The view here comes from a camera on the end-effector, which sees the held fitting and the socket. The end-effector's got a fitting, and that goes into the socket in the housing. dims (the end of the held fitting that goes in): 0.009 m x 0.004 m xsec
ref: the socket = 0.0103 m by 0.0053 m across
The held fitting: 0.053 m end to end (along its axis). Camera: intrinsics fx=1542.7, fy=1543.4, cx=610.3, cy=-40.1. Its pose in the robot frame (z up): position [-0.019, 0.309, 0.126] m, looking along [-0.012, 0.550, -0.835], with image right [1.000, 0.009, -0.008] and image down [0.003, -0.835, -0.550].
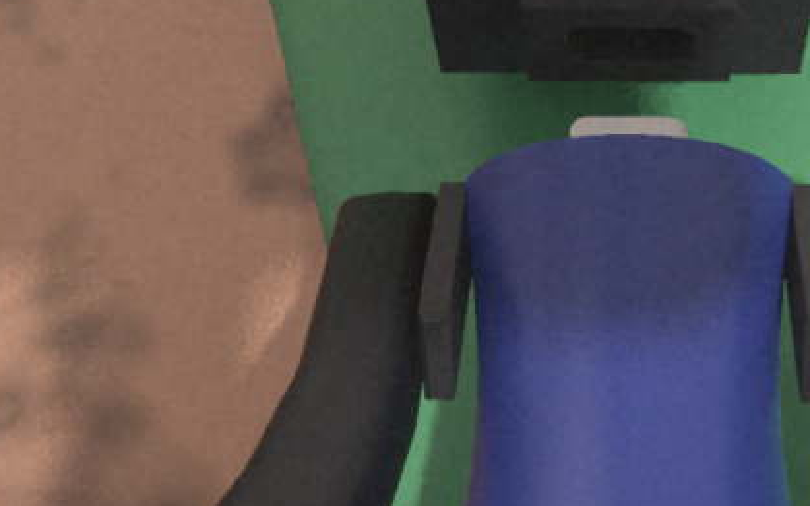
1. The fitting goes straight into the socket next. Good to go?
Yes. It's lined up and straight, so slide it straight in.
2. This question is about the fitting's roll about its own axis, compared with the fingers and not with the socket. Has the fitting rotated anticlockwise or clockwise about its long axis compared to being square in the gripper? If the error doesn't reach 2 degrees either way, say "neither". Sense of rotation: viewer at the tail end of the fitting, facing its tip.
neither
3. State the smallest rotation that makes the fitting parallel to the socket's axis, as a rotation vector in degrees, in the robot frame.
[0, 0, 0]
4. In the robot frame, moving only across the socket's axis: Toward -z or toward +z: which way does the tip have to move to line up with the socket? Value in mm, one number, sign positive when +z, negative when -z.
0
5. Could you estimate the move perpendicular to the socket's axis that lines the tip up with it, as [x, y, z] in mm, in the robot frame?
[0.0, 0.0, 0.0]
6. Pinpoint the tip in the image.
(628, 128)
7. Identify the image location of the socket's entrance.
(628, 46)
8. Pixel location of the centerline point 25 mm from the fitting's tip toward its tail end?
(627, 459)
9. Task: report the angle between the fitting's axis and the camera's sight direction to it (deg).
63 degrees
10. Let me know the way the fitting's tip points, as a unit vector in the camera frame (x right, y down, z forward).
[0.01, -0.84, 0.55]
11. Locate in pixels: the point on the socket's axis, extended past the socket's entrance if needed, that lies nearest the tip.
(628, 128)
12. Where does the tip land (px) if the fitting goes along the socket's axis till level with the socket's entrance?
(628, 46)
